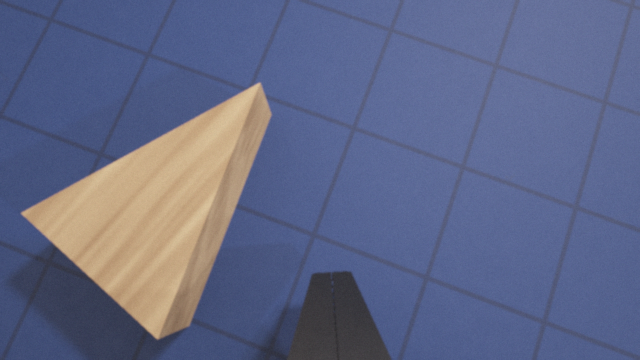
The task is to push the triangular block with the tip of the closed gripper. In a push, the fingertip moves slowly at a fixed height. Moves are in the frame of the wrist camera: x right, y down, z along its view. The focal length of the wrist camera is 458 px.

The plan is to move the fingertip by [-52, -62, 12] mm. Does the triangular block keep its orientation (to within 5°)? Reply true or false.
false

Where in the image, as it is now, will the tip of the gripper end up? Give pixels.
[175, 82]

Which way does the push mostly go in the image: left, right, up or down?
up

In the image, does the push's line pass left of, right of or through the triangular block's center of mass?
Right of it

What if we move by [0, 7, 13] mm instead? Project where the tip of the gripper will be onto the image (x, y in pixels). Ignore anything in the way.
[330, 288]

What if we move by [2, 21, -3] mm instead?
[338, 348]
